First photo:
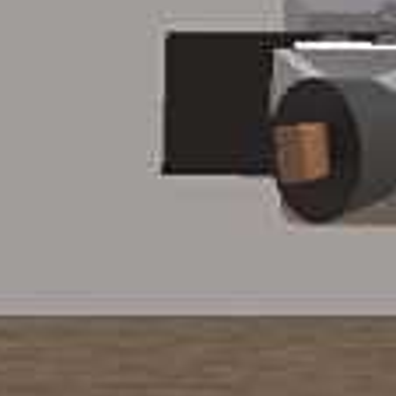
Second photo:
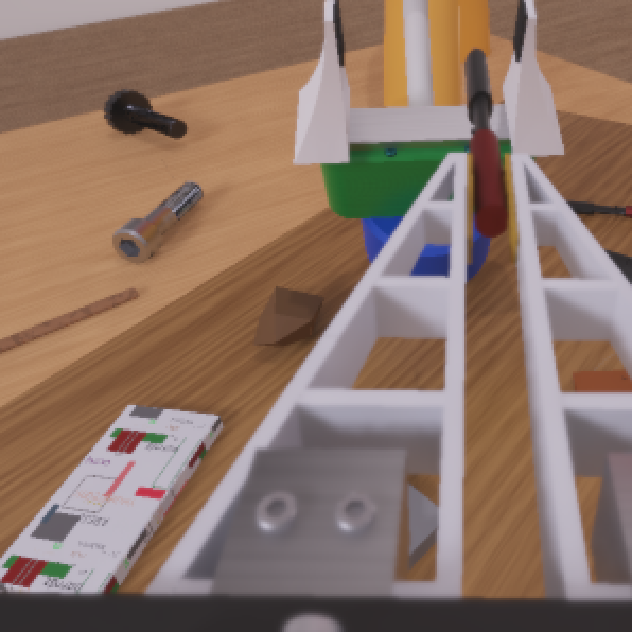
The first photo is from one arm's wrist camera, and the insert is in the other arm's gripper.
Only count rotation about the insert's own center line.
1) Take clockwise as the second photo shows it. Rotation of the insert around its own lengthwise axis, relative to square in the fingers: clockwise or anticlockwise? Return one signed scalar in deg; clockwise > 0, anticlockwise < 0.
6.5
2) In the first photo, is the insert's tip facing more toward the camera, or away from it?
toward
